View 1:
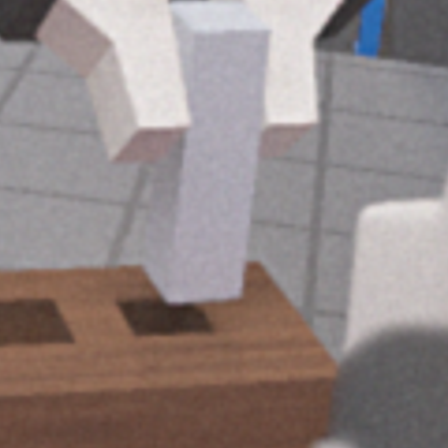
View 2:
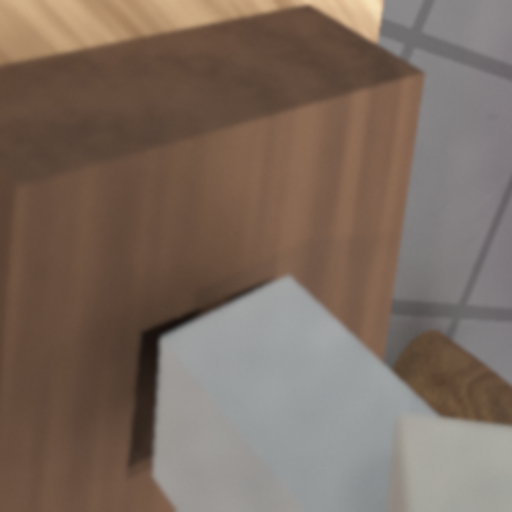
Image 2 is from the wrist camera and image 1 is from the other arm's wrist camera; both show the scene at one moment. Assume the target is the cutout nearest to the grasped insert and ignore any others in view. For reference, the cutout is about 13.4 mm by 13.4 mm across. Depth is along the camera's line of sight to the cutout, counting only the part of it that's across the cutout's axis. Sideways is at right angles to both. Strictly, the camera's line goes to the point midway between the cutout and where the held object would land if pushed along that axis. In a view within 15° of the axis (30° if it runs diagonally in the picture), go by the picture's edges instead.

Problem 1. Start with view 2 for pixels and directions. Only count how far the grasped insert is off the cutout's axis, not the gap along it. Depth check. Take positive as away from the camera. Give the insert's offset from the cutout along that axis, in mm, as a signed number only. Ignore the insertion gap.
-5.1
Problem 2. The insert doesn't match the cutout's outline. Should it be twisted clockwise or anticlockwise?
clockwise
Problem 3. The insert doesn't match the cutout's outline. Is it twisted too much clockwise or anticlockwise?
anticlockwise
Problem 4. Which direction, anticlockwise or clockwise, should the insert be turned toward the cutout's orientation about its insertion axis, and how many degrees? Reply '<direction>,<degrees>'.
clockwise,3
